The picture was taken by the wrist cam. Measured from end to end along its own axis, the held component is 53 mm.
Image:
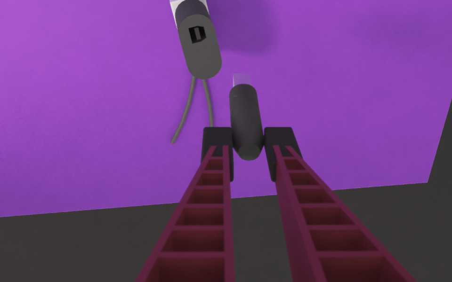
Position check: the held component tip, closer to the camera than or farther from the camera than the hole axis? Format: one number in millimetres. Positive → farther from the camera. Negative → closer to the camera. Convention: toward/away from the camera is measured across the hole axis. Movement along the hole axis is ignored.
+7
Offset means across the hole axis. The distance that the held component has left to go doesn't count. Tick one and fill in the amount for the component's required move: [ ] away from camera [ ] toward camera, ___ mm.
Toward camera, 7 mm
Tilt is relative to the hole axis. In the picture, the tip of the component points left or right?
right
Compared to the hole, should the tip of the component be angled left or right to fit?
Left.
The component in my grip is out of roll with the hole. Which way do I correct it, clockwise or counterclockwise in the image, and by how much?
Counterclockwise, by 12°.
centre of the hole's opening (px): (197, 34)
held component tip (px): (241, 81)
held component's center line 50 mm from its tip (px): (248, 147)
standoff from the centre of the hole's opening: 56 mm
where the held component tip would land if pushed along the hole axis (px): (222, 38)
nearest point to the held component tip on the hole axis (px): (211, 77)
